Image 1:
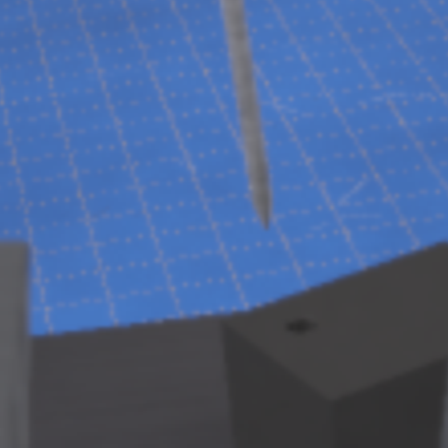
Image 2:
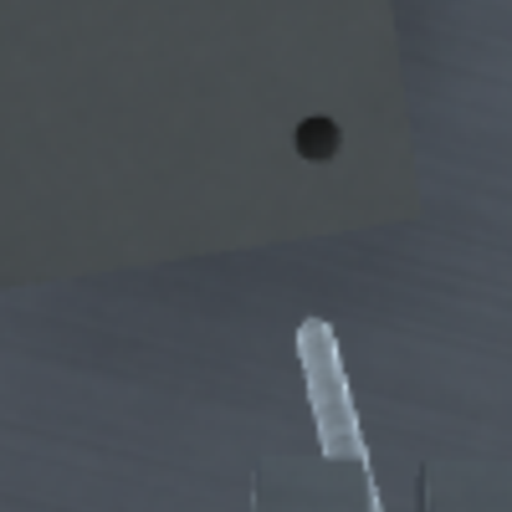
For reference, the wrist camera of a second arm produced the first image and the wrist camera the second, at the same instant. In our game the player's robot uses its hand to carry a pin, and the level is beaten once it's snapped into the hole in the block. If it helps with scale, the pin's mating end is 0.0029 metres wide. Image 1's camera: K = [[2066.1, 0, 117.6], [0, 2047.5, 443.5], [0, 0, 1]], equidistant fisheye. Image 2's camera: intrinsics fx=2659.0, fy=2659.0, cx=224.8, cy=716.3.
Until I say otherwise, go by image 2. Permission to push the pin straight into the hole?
Not yet. Tilt the pin's back end 4 deg left, pivoting on its tip. Shift the pin 1.7 mm right and 11.8 mm to the near side. Then slide it straight in.
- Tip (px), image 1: (266, 229)
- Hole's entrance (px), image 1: (301, 324)
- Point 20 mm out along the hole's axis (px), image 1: (288, 184)
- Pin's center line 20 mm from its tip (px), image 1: (246, 95)
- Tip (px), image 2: (310, 318)
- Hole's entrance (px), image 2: (316, 140)
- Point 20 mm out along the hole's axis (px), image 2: (324, 226)
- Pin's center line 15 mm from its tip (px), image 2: (327, 386)
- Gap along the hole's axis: 8.5 mm
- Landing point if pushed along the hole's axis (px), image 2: (307, 280)
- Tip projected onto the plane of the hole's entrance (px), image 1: (272, 286)
